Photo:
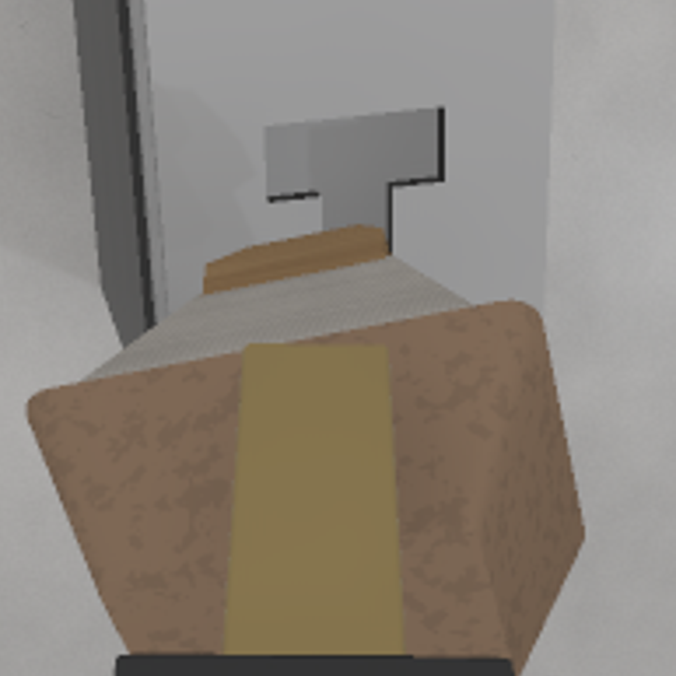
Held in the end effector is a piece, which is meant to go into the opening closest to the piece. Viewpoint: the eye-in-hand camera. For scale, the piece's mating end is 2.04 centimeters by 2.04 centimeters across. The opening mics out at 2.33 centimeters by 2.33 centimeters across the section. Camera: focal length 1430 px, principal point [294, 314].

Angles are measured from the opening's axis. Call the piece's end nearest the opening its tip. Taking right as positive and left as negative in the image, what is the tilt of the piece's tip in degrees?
15°

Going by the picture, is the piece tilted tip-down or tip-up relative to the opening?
tip-up

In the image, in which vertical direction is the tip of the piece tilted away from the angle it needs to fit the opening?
Up

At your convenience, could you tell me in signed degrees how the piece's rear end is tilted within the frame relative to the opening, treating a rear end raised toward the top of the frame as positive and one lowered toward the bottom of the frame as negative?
-15°

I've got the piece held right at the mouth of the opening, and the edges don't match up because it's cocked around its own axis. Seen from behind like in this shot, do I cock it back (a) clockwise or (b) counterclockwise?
a

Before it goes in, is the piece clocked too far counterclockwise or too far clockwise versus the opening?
counterclockwise

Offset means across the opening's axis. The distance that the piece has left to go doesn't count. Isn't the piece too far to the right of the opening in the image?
No

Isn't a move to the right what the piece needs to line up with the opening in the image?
Yes

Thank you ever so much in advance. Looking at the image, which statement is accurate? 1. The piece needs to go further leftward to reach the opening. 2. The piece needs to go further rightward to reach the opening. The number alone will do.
2

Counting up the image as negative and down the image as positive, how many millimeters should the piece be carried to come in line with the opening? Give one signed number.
-5 mm
